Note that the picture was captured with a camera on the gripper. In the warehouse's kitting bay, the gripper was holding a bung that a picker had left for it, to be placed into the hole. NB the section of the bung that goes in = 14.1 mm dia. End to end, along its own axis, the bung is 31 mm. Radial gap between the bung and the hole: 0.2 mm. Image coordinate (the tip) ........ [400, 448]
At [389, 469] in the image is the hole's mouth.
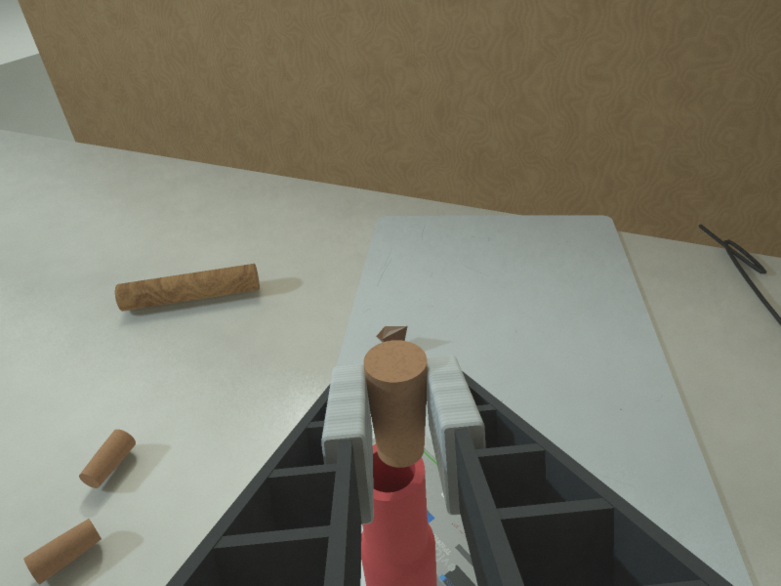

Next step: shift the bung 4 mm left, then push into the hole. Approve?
Yes. It's already straight, so go ahead.

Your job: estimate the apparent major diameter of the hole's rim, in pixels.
52 px

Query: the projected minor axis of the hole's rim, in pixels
44 px

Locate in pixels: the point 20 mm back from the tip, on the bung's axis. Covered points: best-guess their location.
[397, 393]

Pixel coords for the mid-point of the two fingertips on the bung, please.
[397, 396]

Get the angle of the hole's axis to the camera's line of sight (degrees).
36.8 deg

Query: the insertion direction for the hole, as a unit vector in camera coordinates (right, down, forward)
[0.07, 0.80, 0.59]

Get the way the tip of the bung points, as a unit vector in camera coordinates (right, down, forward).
[0.05, 0.83, 0.56]

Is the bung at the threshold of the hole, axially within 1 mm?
No

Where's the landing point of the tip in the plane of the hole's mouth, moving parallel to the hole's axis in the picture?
[402, 469]
